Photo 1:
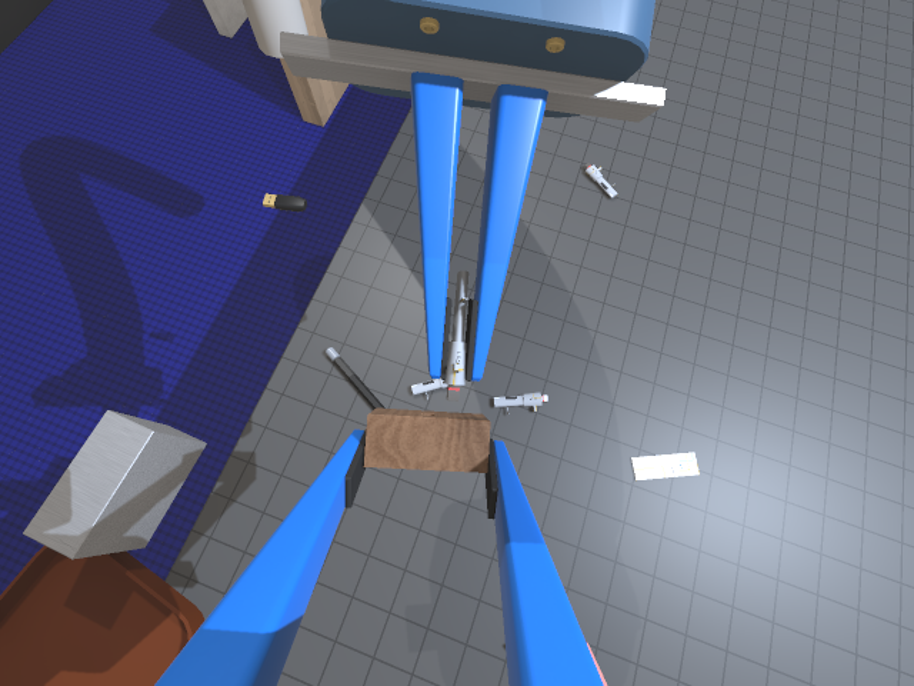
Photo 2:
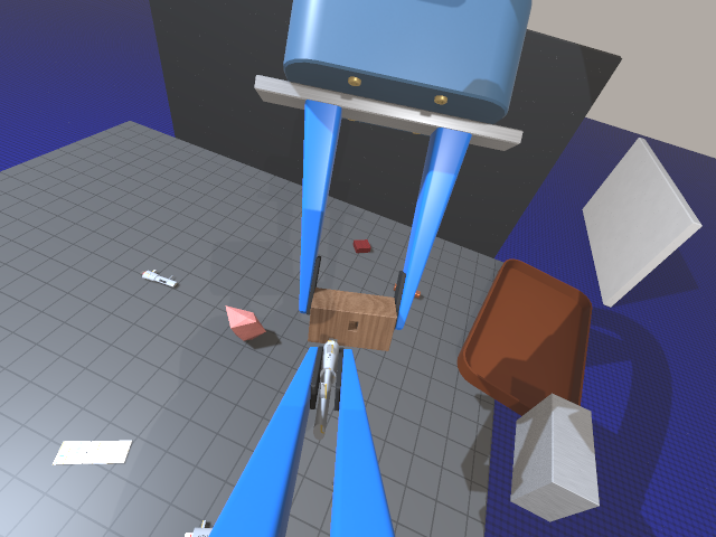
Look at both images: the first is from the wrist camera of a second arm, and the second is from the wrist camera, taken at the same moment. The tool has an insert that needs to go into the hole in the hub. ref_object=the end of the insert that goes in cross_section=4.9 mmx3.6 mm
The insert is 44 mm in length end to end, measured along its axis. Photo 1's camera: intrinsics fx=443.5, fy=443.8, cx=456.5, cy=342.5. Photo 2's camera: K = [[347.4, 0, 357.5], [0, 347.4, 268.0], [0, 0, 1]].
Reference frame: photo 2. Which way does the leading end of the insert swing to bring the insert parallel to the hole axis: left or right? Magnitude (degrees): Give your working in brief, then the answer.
Leading end at [333, 342]
30 mm back along its center line: [324, 397]
If it were straight, that would be at [326, 397]
The difference has a component of 2.0 px left
At about 2.73 px/mm, that's 2.0 / 2.73 = 0.7 mm
Its tail end leans asin(0.7 / 30) = 1° that way, so its leading end points right
=> Left, 1°
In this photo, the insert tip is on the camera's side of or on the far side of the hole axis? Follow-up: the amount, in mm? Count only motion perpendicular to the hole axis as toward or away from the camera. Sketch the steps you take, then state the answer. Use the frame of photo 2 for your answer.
Photo 2: leading end at [333, 342], hole at [353, 326]
Photo 1: leading end at [452, 400], hole at [427, 414]
Let g be the gap along the axis, d the offset away from photo 2's camera, and s the offset to the right in photo 2
s ≈ -8.4 mm
In photo 2 it looks 7.5 mm out along the axis: 0.62 g + 0.79 d + 0.03 s = 7.5
In photo 1 it looks 5.2 mm out along the axis: 0.99 g + 0.11 d - 0.01 s = 5.2
Solving: g = 4.5 mm, d = 6.3 mm
=> Far side, 6.3 mm
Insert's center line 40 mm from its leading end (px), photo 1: [462, 285]
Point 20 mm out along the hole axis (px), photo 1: [431, 353]
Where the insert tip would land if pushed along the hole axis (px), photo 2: [333, 336]
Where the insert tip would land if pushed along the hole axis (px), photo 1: [451, 413]
